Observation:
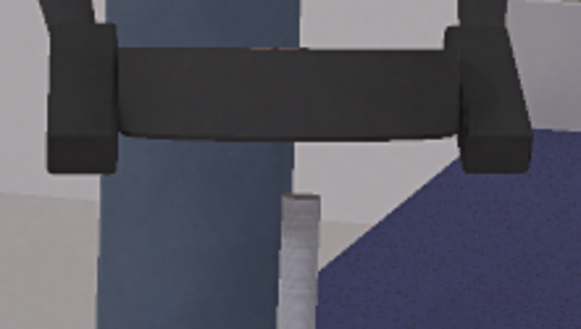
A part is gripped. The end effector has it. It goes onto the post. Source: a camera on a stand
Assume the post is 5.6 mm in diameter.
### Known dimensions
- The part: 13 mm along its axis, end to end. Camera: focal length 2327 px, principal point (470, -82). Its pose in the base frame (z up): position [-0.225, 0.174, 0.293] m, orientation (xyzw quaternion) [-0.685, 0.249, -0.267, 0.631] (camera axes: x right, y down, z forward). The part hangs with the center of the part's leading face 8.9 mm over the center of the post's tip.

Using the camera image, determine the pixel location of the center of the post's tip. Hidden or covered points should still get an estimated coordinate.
(302, 196)
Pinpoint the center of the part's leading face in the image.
(288, 135)
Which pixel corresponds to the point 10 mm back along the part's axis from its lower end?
(289, 66)
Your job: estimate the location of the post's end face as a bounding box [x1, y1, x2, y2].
[283, 192, 321, 200]
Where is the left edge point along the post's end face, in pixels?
(283, 195)
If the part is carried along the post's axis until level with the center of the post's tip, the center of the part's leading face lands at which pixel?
(285, 196)
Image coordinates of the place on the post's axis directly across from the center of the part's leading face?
(304, 136)
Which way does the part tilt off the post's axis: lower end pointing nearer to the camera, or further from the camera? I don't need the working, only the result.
nearer
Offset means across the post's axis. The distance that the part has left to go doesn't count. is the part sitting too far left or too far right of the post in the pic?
too far left
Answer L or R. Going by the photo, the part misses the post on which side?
L
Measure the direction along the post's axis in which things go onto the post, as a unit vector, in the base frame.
[0.00, 0.00, -1.00]
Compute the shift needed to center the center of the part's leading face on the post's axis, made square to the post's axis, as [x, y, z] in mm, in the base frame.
[1.9, -1.4, 0.0]
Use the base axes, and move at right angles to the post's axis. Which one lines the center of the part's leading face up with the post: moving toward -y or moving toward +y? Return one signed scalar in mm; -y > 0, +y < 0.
1
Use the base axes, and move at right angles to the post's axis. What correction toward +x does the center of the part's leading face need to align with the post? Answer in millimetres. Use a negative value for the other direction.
2
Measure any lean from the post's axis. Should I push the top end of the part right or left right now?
Right
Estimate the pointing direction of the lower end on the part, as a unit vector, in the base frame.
[-0.05, -0.11, -0.99]
